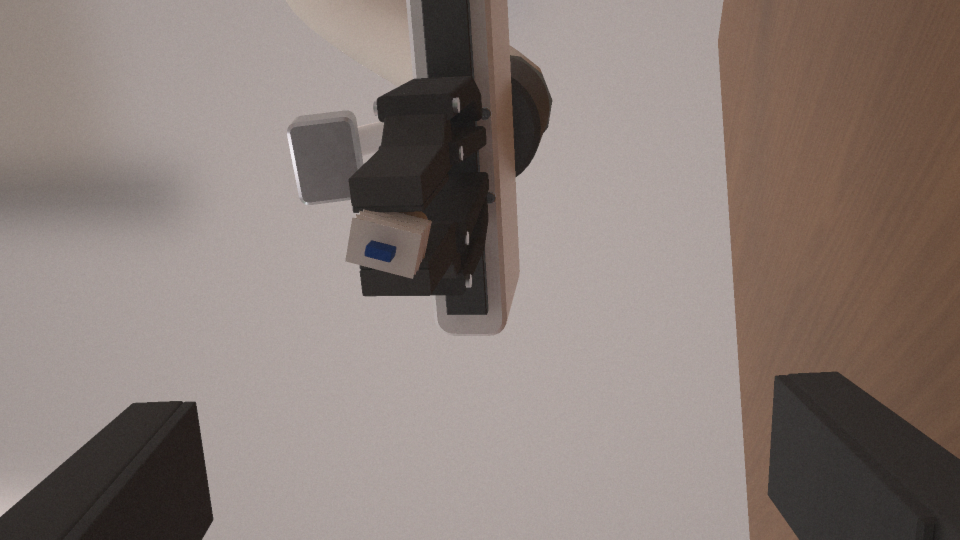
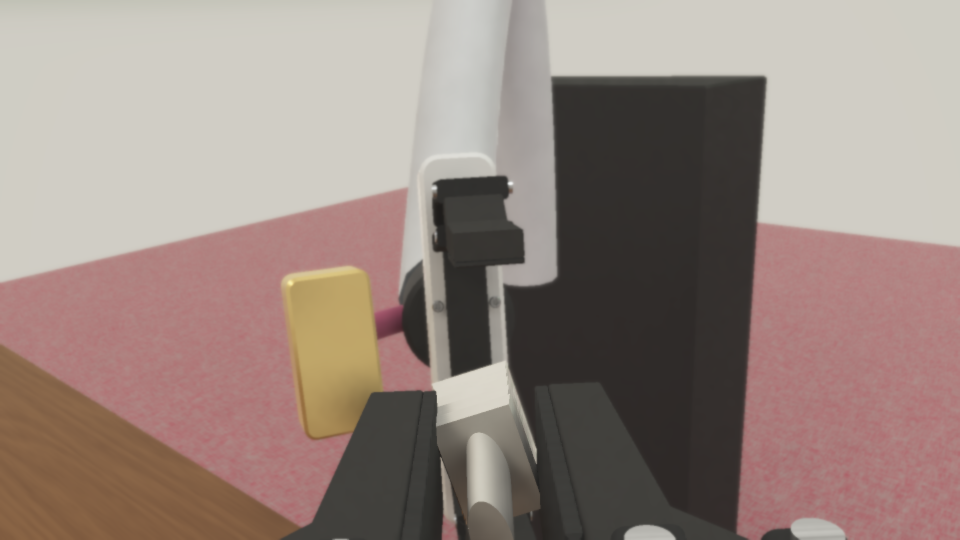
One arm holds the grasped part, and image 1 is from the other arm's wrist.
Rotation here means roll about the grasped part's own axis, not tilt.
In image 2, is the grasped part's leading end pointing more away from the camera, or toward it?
Away
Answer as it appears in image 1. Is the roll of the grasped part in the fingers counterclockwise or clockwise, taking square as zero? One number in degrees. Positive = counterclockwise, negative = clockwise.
-16
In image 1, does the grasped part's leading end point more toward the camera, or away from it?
Toward
